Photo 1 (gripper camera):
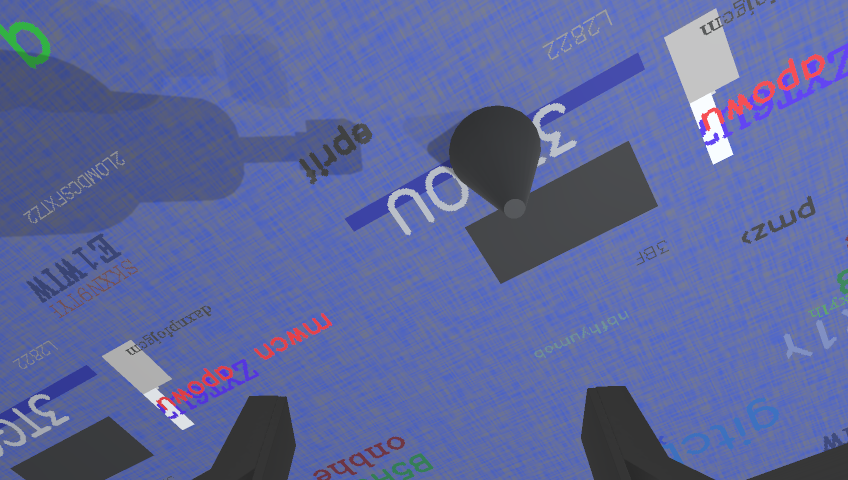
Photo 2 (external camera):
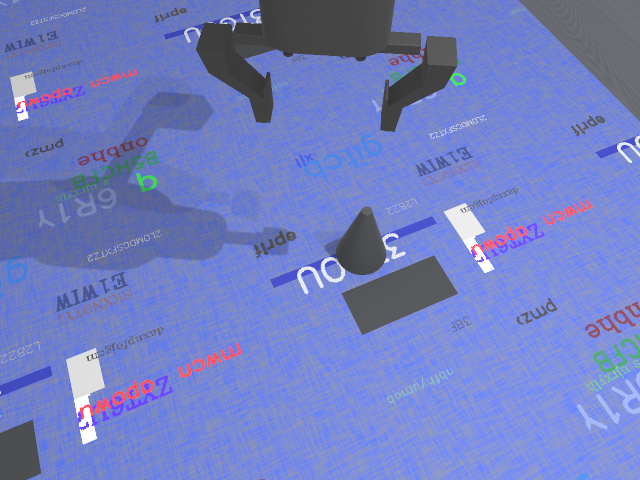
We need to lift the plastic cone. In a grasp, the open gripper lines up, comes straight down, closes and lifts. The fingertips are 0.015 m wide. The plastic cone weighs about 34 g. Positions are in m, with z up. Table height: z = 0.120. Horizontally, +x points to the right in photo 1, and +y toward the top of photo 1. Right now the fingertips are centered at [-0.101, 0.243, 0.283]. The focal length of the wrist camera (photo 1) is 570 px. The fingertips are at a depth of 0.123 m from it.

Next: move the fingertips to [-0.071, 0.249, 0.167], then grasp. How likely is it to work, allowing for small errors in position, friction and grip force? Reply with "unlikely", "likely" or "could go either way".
likely

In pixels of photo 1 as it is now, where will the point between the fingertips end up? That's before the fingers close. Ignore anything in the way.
[508, 184]
